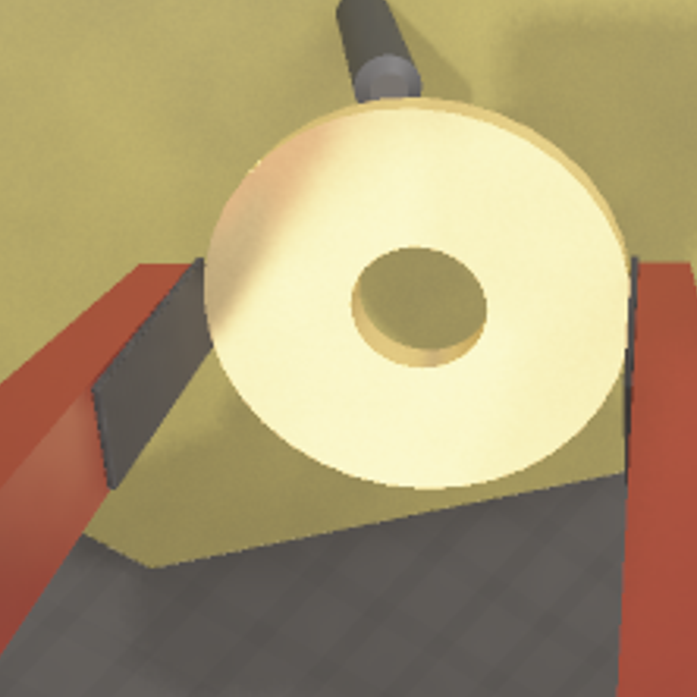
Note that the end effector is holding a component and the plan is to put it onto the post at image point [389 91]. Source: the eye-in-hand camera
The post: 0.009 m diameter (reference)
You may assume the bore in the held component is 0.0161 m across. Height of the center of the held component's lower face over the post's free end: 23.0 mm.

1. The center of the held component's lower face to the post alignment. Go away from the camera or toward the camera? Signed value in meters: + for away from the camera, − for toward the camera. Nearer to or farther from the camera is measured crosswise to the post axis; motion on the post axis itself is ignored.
-0.019

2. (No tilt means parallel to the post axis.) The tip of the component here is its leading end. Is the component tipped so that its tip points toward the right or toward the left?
Its tip points toward the right.

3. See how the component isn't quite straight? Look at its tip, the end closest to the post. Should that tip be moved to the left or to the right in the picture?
Left

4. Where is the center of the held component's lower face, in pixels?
[425, 291]

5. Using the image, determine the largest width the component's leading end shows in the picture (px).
417

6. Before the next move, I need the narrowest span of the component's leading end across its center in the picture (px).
365

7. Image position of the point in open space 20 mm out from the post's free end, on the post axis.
[404, 136]

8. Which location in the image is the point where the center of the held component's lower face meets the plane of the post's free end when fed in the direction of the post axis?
[406, 222]

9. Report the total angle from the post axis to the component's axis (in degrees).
18
